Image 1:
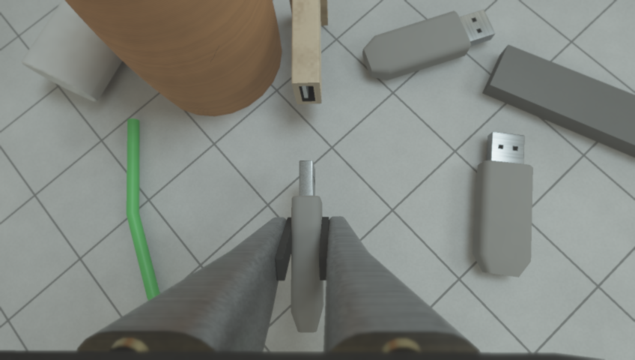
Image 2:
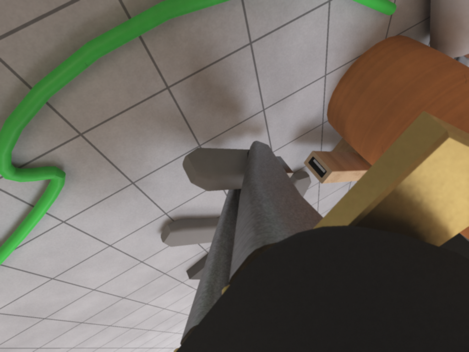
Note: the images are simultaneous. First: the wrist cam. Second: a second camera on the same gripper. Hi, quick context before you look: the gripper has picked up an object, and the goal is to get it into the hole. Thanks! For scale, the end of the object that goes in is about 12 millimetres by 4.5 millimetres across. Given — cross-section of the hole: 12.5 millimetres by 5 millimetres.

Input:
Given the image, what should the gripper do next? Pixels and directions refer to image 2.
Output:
It's lined up and straight, so push it straight in.
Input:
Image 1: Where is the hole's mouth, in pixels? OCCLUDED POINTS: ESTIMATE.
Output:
(307, 94)
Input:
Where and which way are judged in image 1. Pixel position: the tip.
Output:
(307, 164)
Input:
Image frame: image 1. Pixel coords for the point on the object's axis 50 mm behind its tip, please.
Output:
(308, 320)
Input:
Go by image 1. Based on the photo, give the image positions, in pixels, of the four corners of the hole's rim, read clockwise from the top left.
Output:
(298, 86), (313, 85), (315, 101), (302, 101)
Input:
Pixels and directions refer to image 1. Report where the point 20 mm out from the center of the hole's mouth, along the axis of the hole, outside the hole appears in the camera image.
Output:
(307, 147)
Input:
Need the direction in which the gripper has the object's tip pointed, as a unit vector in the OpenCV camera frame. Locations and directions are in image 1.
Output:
[-0.01, -0.98, 0.20]
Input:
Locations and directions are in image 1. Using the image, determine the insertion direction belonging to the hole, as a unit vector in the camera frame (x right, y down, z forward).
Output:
[-0.01, -0.98, 0.20]
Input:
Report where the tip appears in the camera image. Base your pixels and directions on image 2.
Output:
(284, 167)
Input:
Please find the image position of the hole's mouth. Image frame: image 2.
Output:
(317, 167)
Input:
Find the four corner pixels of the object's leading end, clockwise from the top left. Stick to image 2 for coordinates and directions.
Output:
(280, 156), (294, 172), (289, 179), (276, 162)
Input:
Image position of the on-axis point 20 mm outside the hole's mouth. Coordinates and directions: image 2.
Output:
(292, 167)
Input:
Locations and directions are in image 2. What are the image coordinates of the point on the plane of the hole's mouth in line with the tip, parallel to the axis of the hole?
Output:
(317, 166)
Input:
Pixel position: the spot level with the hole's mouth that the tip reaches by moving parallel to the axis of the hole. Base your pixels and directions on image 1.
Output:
(307, 94)
